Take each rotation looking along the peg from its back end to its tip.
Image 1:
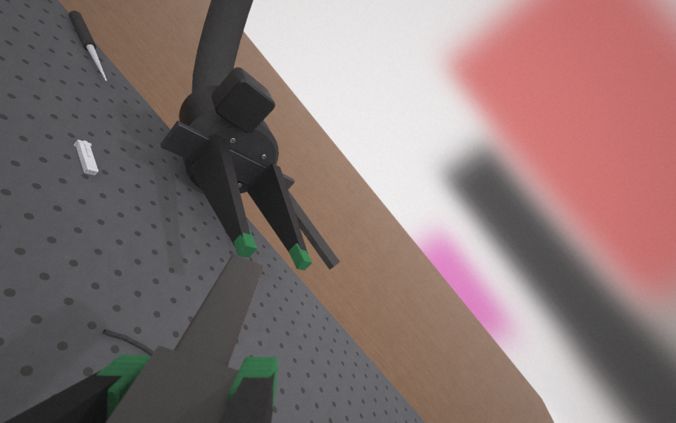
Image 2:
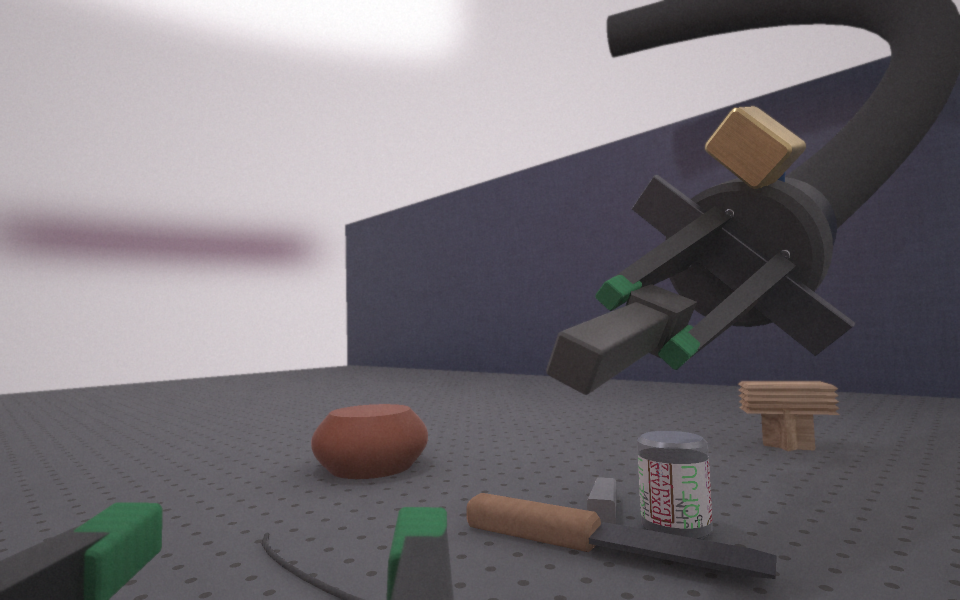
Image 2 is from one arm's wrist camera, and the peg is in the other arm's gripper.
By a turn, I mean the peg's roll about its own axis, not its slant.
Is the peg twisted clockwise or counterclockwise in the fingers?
clockwise
